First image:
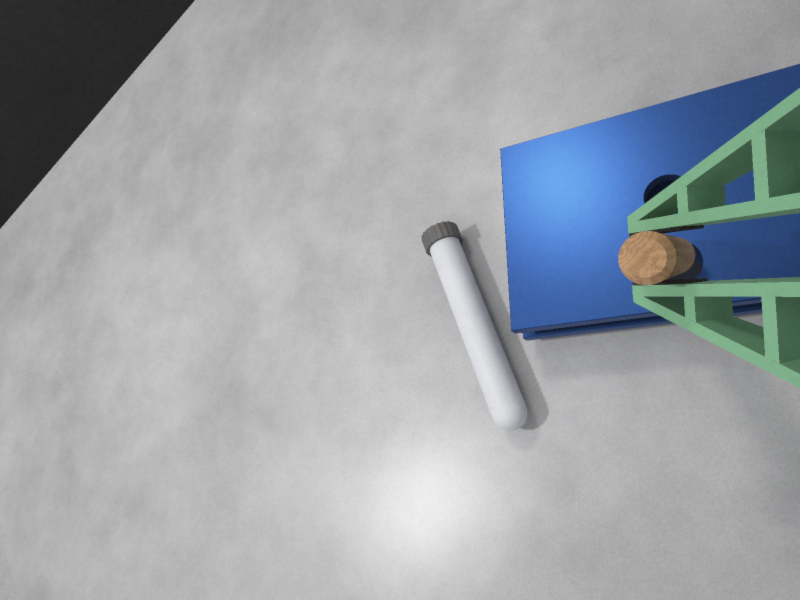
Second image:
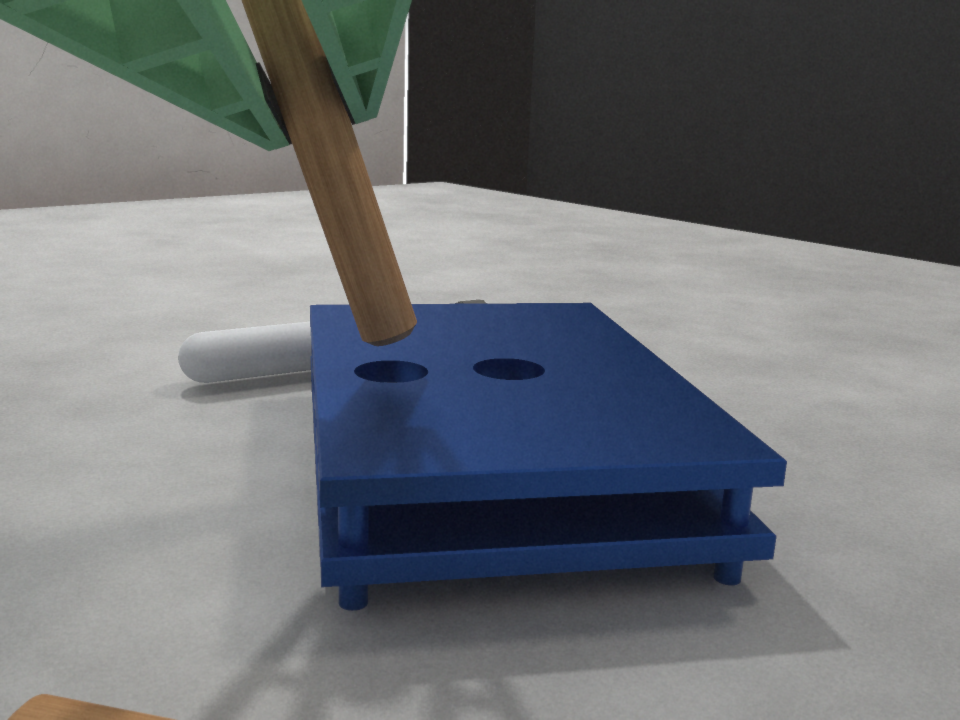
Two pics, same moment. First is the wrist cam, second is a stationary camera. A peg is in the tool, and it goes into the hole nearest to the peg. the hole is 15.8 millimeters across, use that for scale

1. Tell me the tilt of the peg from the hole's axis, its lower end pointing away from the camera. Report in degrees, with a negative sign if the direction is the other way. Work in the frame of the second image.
0
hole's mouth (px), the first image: (677, 262)
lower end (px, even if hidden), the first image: (675, 255)
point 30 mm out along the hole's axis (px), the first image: (666, 232)
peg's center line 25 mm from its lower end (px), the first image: (667, 256)
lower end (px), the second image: (392, 337)
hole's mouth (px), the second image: (391, 371)
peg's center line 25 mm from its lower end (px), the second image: (353, 225)
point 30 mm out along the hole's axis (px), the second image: (392, 231)
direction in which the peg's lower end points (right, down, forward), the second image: [0.29, 0.91, 0.31]
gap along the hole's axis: 7 mm
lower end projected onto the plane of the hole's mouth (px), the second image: (391, 371)
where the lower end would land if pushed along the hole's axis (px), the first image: (677, 262)
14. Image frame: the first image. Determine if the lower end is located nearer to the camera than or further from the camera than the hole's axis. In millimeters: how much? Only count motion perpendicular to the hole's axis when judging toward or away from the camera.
0 mm
